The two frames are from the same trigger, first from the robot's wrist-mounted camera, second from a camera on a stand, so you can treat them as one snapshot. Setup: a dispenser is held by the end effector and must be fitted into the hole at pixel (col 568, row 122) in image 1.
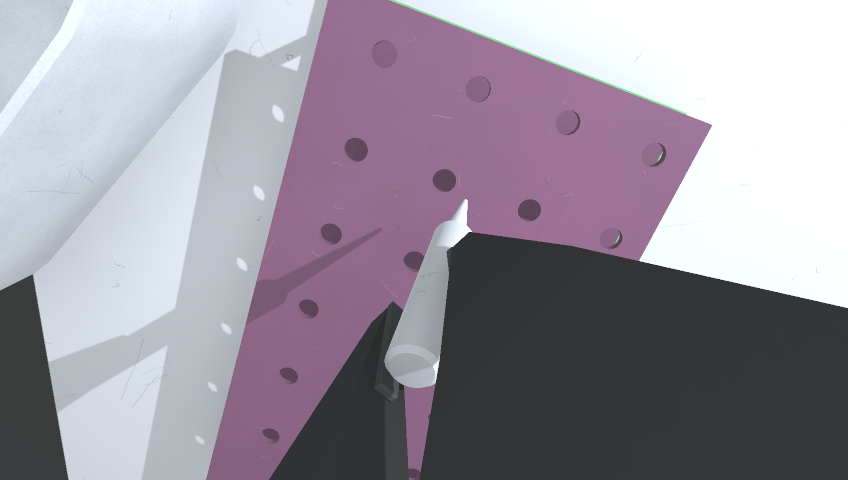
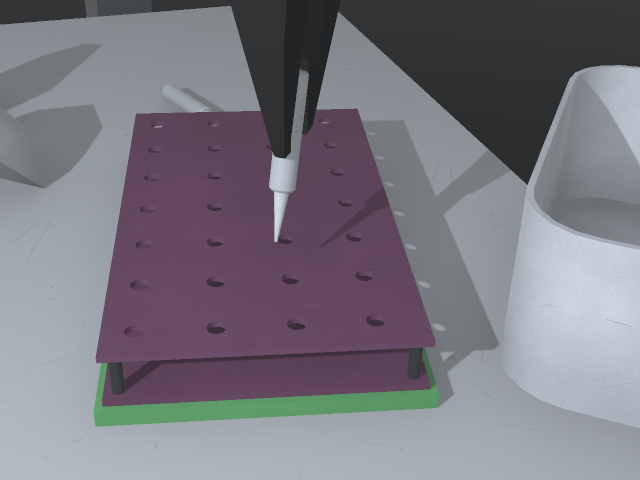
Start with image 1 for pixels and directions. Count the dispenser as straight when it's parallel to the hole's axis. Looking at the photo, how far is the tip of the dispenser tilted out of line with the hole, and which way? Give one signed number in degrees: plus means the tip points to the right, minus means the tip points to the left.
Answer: 12°
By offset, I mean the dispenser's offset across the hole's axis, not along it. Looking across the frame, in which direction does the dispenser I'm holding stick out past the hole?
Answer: To the left.
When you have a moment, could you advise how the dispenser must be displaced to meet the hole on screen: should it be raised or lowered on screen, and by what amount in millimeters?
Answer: Raised, 20.3 mm
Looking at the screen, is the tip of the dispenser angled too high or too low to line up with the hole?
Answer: Too high
